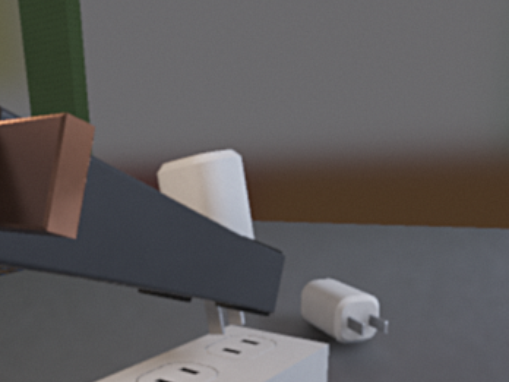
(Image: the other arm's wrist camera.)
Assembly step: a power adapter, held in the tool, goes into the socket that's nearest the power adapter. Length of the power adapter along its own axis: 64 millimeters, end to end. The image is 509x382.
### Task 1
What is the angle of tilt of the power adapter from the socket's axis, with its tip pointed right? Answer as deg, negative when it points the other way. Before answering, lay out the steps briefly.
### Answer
Tip at [227, 329]
50 mm back along its center line: [204, 197]
If it were straight, that would be at [226, 194]
The difference has a component of 22.5 px left
At about 2.82 px/mm, that's 22.5 / 2.82 = 8.0 mm
Its back end leans asin(8.0 / 50) = 9° that way, so its tip points right
So: 9

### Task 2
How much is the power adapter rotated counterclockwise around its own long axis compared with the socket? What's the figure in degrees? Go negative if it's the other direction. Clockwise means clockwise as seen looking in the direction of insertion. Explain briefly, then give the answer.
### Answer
Across its tip, its midline runs from [221, 329] to [234, 329]
Matched to the socket, that would run from [221, 329] to [234, 329]
So it's rolled about 0°
So: 0

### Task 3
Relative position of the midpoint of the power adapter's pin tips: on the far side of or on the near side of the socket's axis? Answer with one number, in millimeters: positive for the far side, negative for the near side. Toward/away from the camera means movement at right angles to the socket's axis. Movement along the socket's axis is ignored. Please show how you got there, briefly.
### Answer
Tip at [227, 329], socket at [240, 346]
Gap along the axis ≈ 8.0 mm
Pushed straight in, it lands at [227, 349]
Its miss has a component of 3.2 px to the near side
Scale that way ≈ 0.86 px/mm
Offset = 3.2 / 0.86 = 3.7 mm
So: -3.7

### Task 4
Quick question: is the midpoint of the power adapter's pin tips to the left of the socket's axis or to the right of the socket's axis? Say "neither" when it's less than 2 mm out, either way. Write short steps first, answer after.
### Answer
Tip at [227, 329], socket at [240, 346]
Gap along the axis ≈ 8.0 mm
Pushed straight in, it lands at [227, 349]
Its miss has a component of 13.1 px left
Scale that way ≈ 2.59 px/mm
Offset = 13.1 / 2.59 = 5.1 mm
So: Left
